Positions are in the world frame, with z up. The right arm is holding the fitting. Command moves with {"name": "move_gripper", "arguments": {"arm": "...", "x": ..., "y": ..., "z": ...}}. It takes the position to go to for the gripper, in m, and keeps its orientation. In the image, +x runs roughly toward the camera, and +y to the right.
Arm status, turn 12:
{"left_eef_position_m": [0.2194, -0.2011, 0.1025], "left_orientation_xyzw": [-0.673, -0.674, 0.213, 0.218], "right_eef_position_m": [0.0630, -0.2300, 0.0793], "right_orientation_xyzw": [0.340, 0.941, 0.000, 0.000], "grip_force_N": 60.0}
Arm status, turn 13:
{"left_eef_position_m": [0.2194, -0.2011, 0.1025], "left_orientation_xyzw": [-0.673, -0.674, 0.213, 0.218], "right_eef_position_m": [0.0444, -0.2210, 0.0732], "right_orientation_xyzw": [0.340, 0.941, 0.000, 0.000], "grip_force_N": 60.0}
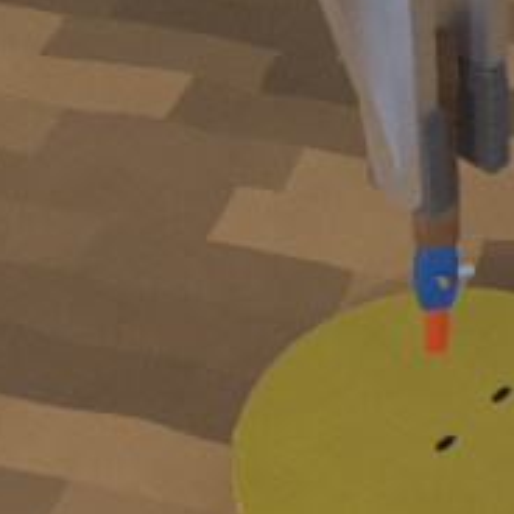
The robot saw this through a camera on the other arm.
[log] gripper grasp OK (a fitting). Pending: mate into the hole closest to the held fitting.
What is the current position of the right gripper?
[0.0444, -0.2210, 0.0732]

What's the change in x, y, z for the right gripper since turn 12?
[-0.0186, 0.0090, -0.0061]

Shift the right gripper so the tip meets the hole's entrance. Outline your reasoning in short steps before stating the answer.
Now at [0.0444, -0.2210, 0.0732]
Move by [0.0001, 0.0002, -0.0266]
x: 0.0444 + 0.0001 = 0.0445
y: -0.2210 + 0.0002 = -0.2208
z: 0.0732 - 0.0266 = 0.0466
Final answer: {"name": "move_gripper", "arguments": {"arm": "right", "x": 0.0445, "y": -0.2208, "z": 0.0466}}
